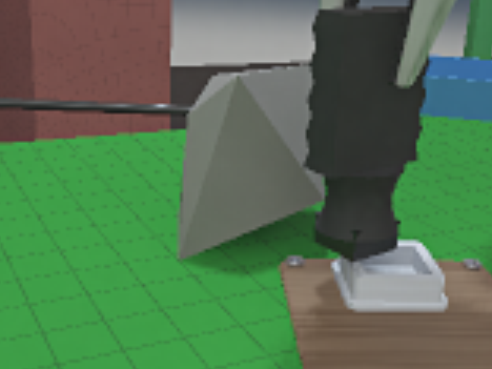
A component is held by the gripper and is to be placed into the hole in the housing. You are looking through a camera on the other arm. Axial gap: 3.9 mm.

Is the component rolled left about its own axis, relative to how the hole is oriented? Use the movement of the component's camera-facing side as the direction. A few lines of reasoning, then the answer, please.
Across its leading end, its midline runs from (333, 252) to (374, 240)
Matched to the hole, that would run from (327, 246) to (382, 246)
So it's rolled about 31° right
So: no
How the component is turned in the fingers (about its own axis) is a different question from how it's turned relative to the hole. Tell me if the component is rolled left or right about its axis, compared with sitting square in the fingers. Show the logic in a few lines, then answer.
Across its leading end, its midline runs from (333, 252) to (374, 240)
Square in the fingers, that would run from (343, 255) to (365, 237)
So it's rolled about 25° left
So: left
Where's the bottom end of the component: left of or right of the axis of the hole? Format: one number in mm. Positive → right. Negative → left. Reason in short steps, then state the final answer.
Leading end at (354, 246), hole at (390, 258)
Gap along the axis ≈ 3.9 mm
Pushed straight in, it lands at (353, 257)
Its miss has a component of 36.8 px left
Scale that way ≈ 3.21 px/mm
Offset = 36.8 / 3.21 = 11.5 mm
So: -11.5
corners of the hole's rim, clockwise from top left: (351, 244), (413, 245), (432, 273), (364, 272)
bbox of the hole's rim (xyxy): [351, 244, 432, 273]
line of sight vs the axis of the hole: 66°
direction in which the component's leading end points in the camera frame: [-0.04, 0.94, 0.34]
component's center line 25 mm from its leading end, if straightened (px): (362, 170)
